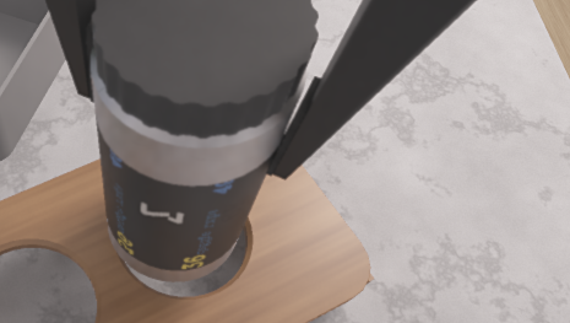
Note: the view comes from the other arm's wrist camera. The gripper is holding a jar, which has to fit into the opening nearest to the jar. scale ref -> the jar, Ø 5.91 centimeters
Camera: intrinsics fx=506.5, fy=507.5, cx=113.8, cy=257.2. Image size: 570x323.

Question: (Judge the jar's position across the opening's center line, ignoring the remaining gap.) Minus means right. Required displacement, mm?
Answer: -5.9 mm
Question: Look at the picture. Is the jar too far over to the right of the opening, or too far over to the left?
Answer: left
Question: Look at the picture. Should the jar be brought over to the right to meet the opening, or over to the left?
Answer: right
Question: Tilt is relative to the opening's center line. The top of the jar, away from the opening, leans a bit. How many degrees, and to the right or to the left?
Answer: 2° to the left
